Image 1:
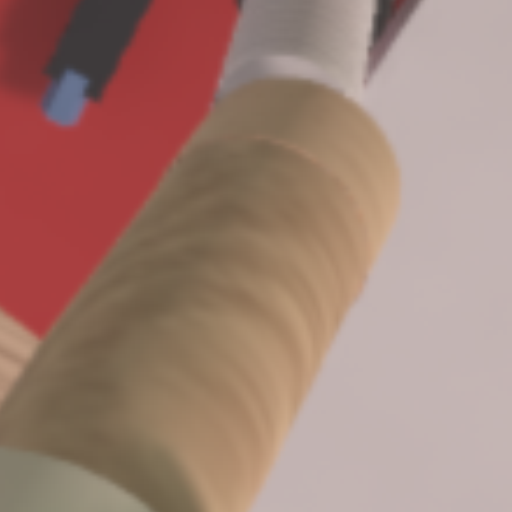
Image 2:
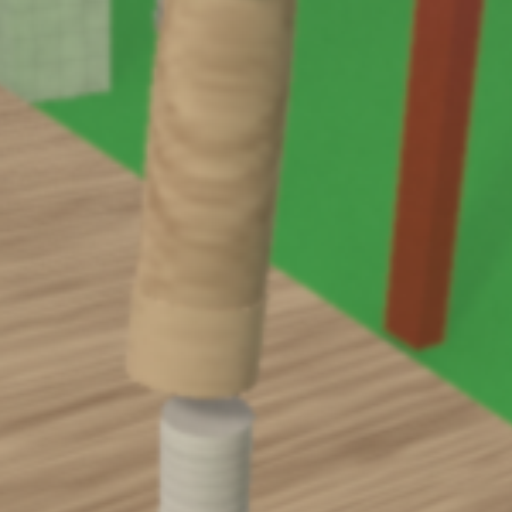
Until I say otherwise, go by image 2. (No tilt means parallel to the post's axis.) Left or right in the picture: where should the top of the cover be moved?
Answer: Left

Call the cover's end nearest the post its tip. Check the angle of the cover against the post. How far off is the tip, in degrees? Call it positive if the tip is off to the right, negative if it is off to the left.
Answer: -4°

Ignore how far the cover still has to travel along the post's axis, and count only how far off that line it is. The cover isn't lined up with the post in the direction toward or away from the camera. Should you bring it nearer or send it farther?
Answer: Farther

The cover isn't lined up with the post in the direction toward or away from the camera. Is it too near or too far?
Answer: Too near

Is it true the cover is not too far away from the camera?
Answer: Yes

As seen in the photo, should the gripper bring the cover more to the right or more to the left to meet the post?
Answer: It should bring it more to the right.

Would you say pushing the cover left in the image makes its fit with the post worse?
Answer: Yes

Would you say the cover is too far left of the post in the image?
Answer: Yes

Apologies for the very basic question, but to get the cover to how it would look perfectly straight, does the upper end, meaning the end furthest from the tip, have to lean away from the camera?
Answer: No

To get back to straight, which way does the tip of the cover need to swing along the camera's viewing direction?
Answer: Away from the camera

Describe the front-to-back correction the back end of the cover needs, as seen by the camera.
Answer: Leaning toward the camera
